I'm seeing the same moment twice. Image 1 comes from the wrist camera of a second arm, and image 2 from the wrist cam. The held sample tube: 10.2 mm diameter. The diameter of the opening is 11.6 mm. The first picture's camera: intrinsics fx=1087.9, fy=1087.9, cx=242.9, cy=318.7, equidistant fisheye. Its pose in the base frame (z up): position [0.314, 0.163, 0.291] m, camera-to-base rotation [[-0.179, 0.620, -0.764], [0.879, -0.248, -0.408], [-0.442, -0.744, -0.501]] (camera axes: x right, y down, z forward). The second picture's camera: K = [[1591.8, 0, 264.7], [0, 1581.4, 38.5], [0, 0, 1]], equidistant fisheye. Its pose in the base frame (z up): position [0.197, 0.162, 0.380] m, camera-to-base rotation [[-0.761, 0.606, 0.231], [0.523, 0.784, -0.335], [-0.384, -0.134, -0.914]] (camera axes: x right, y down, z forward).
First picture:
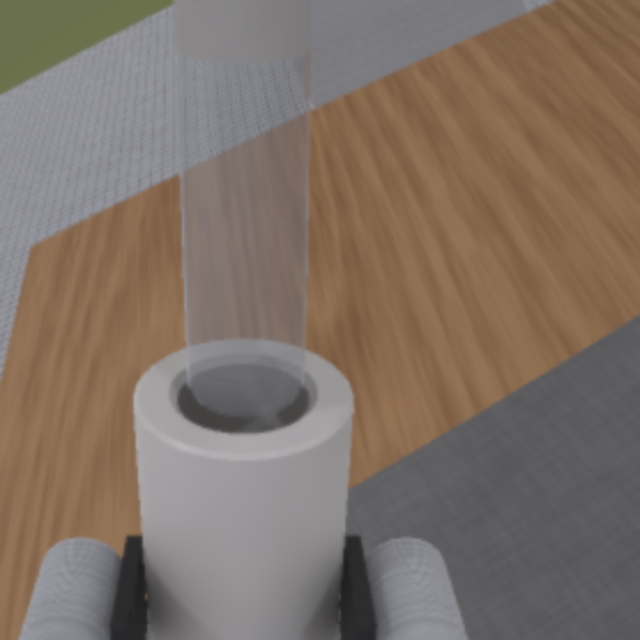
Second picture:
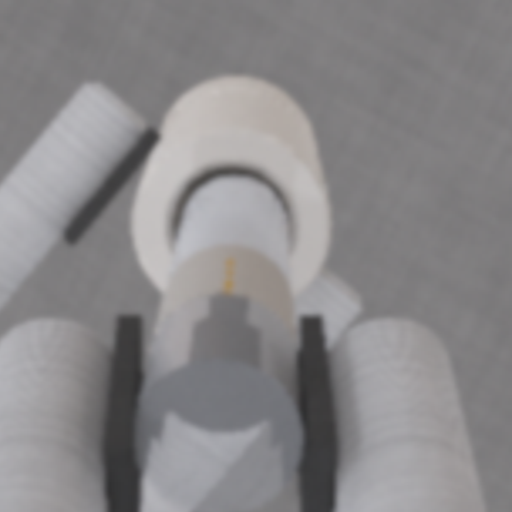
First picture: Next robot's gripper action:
It's lined up and straight, so slide it straight in.
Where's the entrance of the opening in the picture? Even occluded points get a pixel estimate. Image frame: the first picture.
(243, 391)
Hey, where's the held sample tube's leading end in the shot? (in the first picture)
(245, 388)
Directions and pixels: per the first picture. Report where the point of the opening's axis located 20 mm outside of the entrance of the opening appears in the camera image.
(243, 176)
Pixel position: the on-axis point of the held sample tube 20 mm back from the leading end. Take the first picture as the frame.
(244, 173)
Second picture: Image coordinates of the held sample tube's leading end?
(235, 225)
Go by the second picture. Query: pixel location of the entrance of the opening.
(231, 225)
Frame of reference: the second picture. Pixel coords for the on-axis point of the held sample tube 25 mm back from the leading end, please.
(229, 290)
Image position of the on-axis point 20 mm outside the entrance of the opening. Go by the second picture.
(228, 276)
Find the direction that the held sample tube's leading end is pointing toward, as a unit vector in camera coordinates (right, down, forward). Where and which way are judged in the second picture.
[0.00, -0.10, 1.00]
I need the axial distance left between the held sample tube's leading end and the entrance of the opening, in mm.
0.2
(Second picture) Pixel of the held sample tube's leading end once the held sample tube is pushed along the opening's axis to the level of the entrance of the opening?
(235, 225)
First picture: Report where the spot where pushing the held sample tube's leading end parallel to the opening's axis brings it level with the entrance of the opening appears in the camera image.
(245, 389)
